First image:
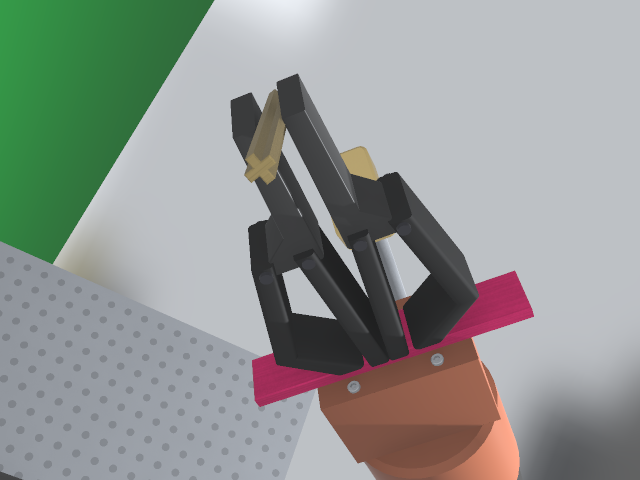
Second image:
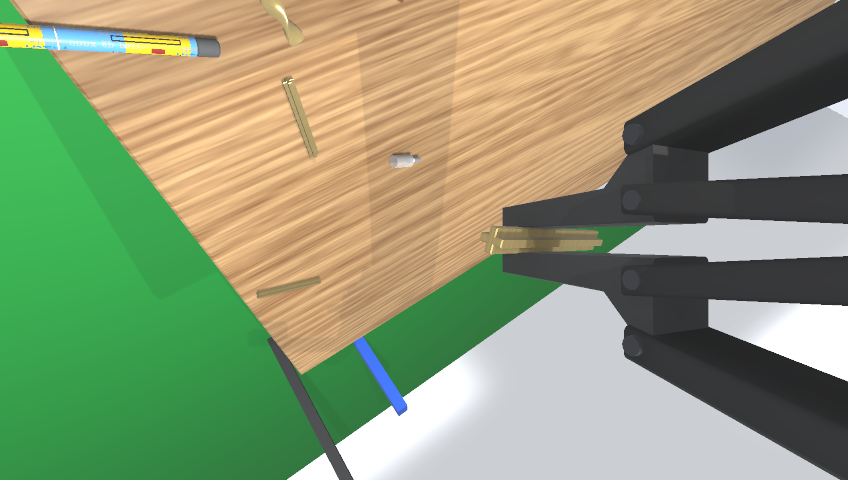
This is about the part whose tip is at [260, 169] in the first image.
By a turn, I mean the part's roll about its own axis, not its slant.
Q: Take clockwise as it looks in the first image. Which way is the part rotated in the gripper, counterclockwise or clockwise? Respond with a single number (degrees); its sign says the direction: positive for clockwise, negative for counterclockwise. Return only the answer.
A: -18

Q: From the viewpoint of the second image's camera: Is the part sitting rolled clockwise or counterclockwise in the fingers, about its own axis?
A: clockwise
